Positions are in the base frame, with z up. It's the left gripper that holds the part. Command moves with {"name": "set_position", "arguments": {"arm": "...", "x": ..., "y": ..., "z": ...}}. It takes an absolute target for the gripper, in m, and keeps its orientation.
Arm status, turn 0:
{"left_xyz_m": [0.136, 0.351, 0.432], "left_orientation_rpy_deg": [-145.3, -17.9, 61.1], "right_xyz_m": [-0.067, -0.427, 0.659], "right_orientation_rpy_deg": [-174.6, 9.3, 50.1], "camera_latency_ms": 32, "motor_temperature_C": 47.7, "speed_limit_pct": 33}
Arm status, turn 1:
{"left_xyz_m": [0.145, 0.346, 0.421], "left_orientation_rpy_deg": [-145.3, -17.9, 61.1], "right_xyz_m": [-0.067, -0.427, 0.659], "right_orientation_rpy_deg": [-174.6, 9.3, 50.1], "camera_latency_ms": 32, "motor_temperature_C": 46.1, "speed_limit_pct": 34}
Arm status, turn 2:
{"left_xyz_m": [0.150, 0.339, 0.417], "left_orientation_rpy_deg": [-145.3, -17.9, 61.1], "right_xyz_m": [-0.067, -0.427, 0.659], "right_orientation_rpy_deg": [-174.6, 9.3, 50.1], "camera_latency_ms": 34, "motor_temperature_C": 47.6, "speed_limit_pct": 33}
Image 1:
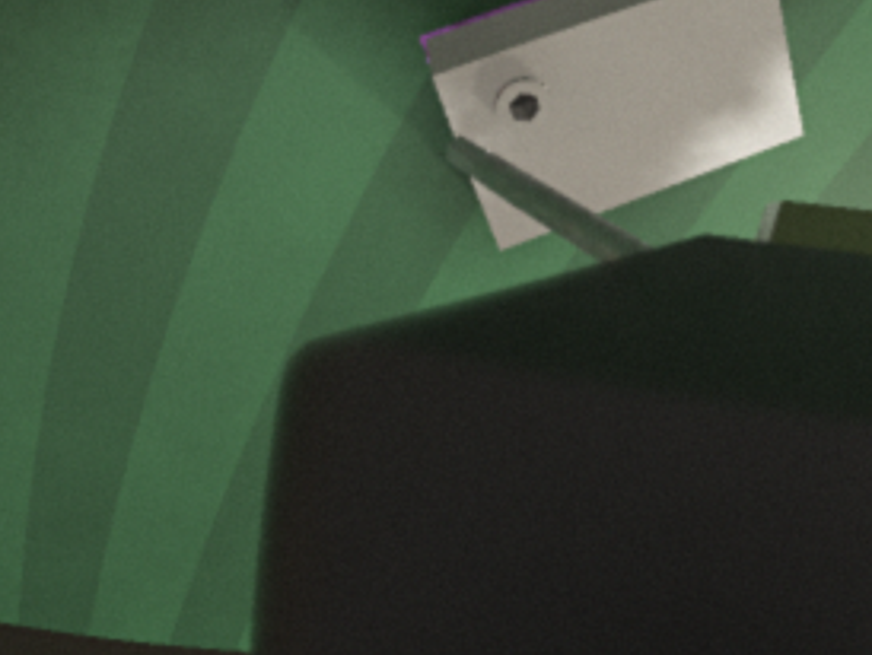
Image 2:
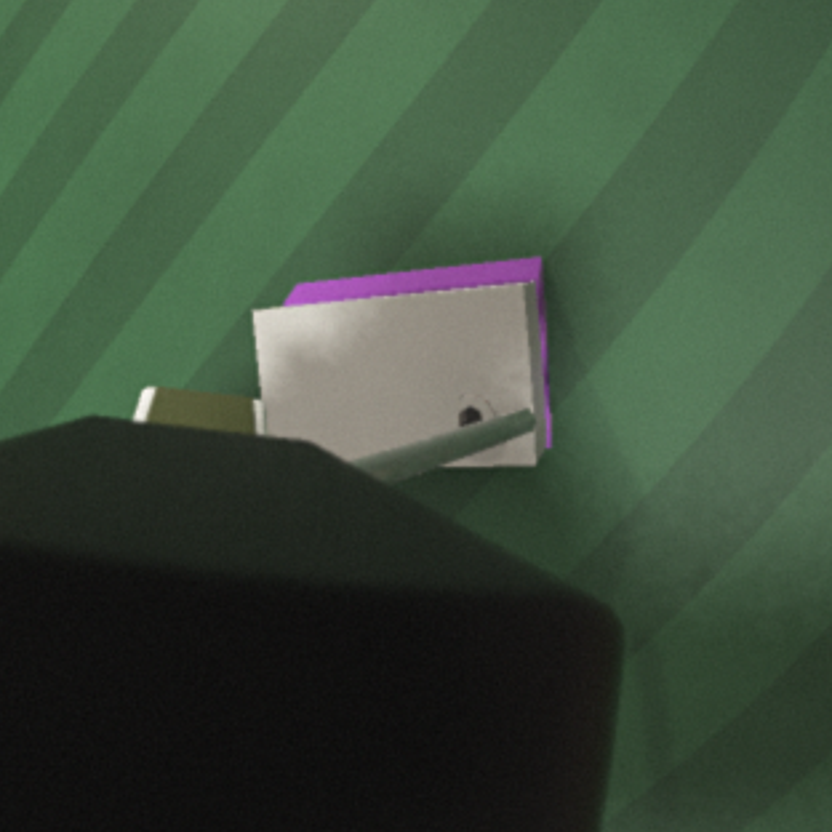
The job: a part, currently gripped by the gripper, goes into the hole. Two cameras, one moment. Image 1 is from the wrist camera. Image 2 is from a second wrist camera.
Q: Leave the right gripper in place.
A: {"name": "set_position", "arguments": {"arm": "right", "x": -0.067, "y": -0.427, "z": 0.659}}
